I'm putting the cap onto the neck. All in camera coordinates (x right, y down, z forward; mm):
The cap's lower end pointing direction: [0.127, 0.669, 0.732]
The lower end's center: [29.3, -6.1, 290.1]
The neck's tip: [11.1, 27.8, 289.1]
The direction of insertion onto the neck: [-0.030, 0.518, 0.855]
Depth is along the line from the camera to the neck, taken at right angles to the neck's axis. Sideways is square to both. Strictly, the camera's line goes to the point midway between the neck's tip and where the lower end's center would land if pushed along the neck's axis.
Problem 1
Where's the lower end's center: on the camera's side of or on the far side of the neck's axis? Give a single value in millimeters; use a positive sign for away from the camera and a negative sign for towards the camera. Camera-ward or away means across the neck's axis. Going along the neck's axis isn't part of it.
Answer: 32.4
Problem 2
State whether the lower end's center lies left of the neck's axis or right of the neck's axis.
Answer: right
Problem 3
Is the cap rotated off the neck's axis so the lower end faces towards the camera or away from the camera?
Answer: towards
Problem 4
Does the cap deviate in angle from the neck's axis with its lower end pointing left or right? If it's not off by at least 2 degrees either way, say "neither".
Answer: right
